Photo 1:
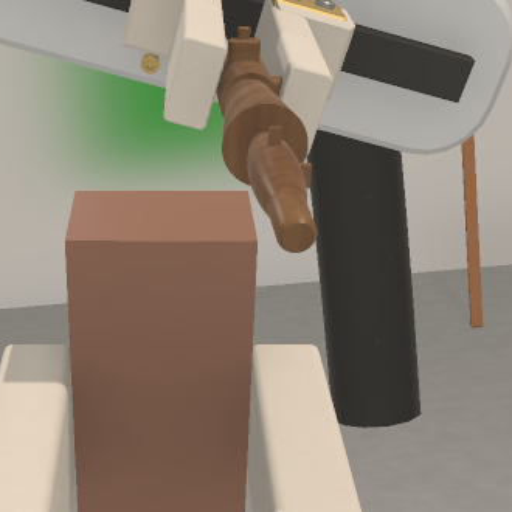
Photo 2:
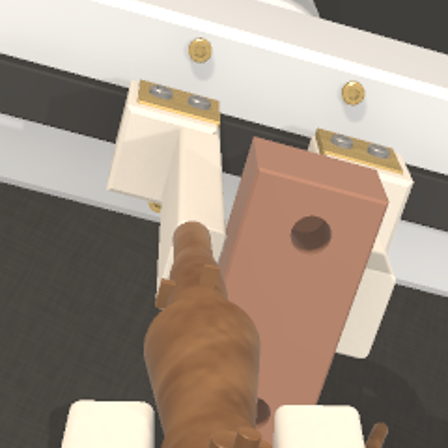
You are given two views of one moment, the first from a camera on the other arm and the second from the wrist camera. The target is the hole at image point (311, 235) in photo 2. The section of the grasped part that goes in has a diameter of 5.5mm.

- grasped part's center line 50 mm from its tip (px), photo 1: [256, 123]
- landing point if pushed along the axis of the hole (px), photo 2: [191, 215]
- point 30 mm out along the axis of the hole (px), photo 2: [329, 316]
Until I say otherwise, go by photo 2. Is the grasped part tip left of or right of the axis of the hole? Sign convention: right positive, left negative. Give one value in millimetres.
-17.7
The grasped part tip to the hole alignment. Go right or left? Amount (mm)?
right, 17.7 mm
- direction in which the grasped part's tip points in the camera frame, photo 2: [-0.05, -0.49, 0.87]
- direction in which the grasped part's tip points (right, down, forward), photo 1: [0.03, 0.50, -0.87]
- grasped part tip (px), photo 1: [298, 237]
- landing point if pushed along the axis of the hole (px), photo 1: [305, 264]
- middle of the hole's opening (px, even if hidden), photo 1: [157, 251]
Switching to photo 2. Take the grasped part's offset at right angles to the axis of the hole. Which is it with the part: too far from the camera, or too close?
Too close to the camera, 5.4 mm.
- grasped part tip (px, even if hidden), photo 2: [191, 236]
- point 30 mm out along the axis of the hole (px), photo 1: [158, 171]
